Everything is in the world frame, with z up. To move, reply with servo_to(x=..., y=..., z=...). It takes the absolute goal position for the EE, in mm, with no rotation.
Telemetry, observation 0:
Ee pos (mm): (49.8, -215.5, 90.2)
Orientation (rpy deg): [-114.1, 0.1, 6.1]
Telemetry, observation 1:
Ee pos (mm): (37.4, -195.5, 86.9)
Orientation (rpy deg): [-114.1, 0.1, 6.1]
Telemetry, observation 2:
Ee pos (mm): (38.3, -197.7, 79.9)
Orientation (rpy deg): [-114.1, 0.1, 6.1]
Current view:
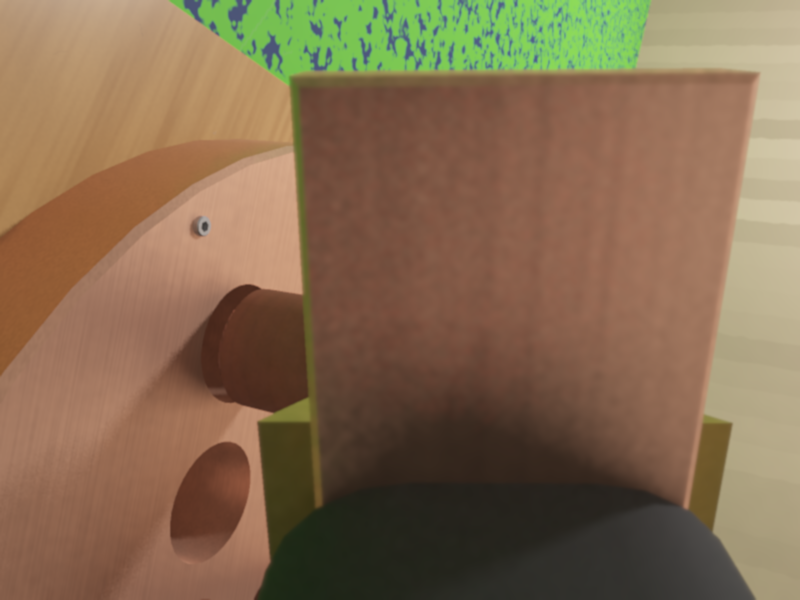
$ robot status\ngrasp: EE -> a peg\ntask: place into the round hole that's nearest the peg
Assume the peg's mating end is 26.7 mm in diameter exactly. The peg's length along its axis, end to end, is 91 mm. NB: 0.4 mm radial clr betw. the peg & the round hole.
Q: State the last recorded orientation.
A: [-114.1, 0.1, 6.1]

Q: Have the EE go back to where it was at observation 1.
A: servo_to(x=37.4, y=-195.5, z=86.9)

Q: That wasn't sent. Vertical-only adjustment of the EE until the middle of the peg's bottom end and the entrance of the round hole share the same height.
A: servo_to(x=38.3, y=-197.7, z=77.1)
